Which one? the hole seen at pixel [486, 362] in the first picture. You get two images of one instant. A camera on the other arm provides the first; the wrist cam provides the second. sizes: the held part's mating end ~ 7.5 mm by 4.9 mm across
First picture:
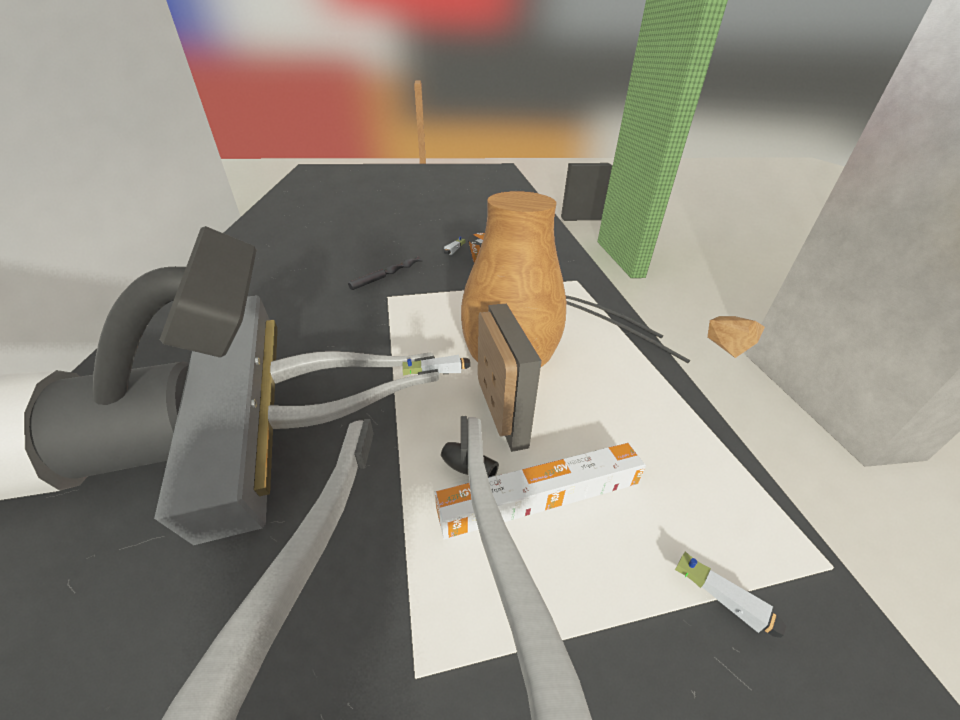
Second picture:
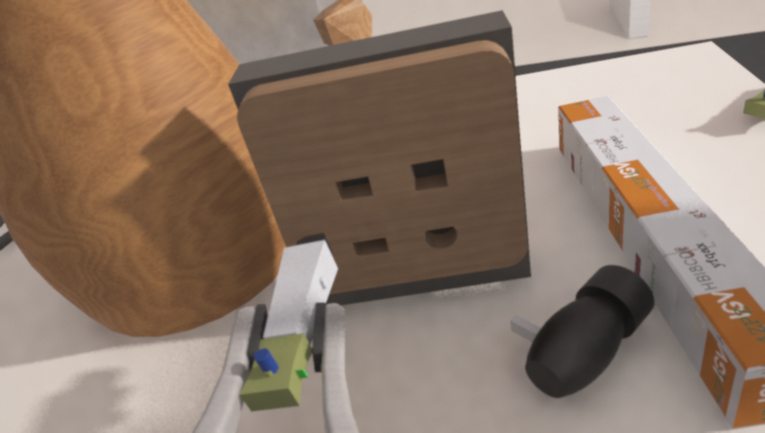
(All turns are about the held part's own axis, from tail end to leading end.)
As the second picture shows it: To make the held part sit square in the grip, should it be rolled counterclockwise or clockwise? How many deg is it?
Clockwise, 17 degrees
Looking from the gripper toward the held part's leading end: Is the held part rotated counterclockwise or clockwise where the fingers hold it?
Counterclockwise
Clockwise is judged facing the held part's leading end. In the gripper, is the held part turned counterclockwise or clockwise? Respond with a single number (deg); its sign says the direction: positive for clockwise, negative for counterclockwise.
17
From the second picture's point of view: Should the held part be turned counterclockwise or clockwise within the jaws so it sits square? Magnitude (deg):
Clockwise, 17 degrees
